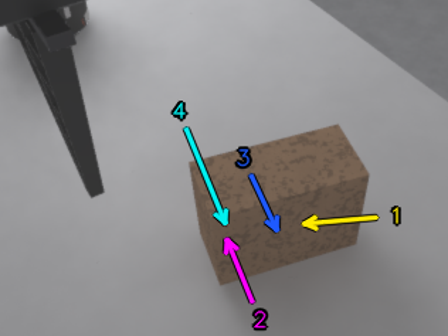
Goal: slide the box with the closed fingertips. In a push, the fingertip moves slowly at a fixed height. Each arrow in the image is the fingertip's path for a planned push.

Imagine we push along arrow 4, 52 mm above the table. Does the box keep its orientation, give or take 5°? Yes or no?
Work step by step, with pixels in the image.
The push goes from (186, 129) to (225, 222).
In the image, it goes mostly down.
The center of mass is at (278, 206). Projected to the push's height, it's at (278, 188).
The push's line passes left of the center of mass.
Pushing down, left of the center of mass, turns it counterclockwise.
Answer: No
